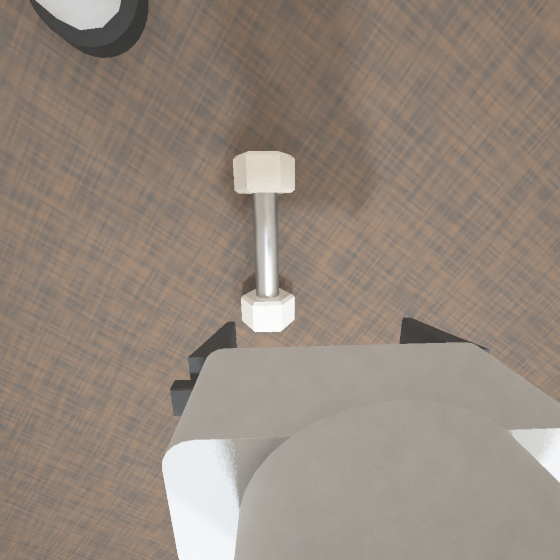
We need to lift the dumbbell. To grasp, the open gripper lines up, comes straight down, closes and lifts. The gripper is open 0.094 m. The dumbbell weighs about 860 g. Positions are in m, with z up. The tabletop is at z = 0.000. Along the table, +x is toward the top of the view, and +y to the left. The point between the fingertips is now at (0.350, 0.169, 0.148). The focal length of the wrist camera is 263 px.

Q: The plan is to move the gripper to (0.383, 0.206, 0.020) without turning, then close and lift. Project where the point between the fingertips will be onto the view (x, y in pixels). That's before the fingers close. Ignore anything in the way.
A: (261, 242)

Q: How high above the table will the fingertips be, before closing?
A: 0.020 m

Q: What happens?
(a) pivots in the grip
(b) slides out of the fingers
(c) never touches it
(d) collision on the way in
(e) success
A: e
